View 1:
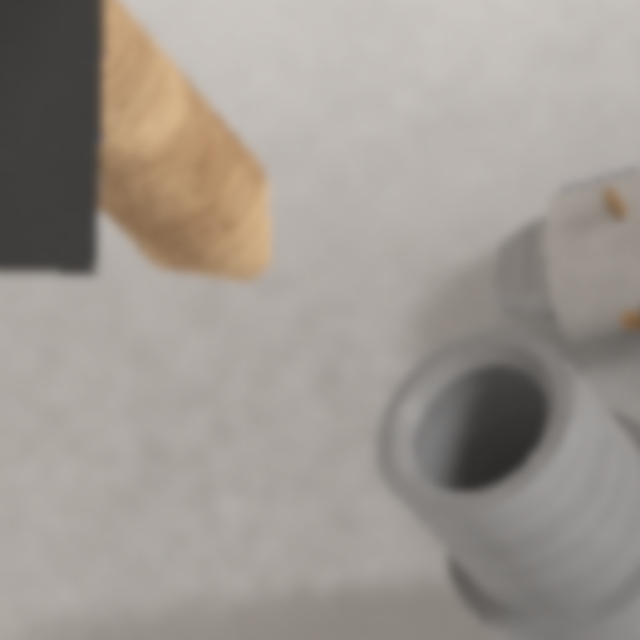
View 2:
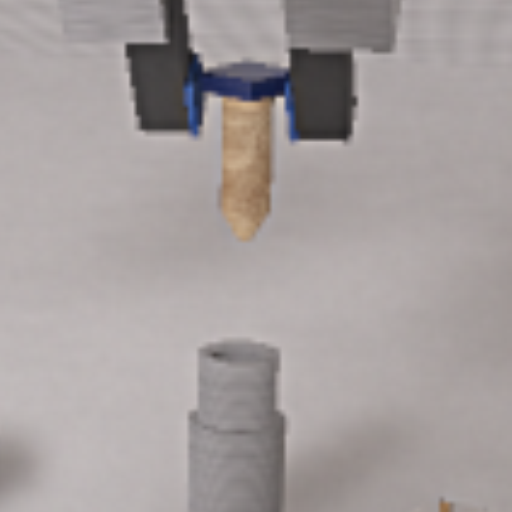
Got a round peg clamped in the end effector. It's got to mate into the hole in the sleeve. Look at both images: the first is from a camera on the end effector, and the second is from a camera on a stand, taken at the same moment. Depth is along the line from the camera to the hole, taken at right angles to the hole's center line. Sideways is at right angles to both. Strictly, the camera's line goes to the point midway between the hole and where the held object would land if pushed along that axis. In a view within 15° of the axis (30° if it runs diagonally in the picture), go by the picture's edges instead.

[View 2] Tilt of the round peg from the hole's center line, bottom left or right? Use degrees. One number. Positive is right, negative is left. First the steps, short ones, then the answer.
Bottom at (244, 238)
30 mm back along its center line: (248, 106)
If it were straight, that would be at (248, 105)
The difference has a component of 0.4 px right
At about 4.63 px/mm, that's 0.4 / 4.63 = 0.1 mm
Its back end leans asin(0.1 / 30) = 0° that way
=> 0

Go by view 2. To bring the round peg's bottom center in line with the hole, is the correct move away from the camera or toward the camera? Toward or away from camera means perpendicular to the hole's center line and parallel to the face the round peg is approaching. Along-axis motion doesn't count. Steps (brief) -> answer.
View 2: bottom at (244, 238), hole at (238, 352)
View 1: bottom at (252, 264), hole at (471, 419)
Let g be the gap along the axis, d the offset away from view 2's camera, and s the offset to the right in view 2
s ≈ 0.7 mm
In view 2 it looks 25.2 mm out along the axis: 0.96 g + 0.3 d = 25.2
In view 1 it looks -4.7 mm across the axis (right is positive): -0.97 d + 0.25 s = -4.7
Solving: g = 24.7 mm, d = 5.0 mm
=> toward
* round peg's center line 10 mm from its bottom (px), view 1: (178, 182)
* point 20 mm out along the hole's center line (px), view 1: (344, 273)
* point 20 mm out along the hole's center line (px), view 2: (240, 265)
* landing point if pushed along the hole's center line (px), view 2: (242, 345)
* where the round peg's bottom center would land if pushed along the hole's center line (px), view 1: (416, 443)
